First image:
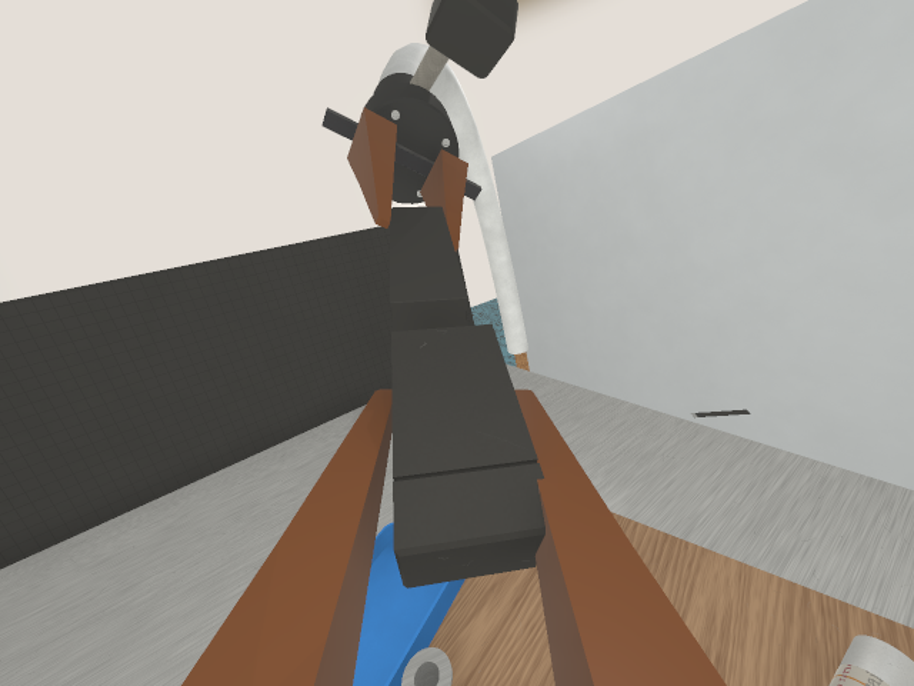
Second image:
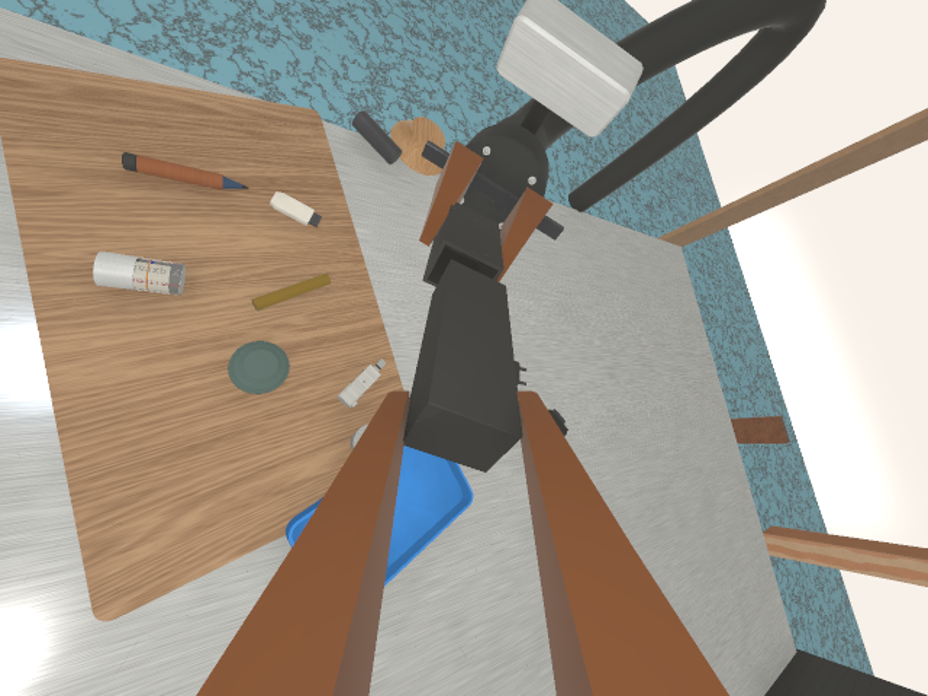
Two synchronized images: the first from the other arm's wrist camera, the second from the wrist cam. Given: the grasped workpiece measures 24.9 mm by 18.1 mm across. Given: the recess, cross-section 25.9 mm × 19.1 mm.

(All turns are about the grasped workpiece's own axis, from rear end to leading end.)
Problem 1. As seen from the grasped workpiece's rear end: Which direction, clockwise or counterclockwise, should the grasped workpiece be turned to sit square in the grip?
counterclockwise
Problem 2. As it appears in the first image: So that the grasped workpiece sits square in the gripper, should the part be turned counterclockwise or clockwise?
clockwise
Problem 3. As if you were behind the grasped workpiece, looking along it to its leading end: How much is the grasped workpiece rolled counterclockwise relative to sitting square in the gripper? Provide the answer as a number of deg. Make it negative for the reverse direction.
-27
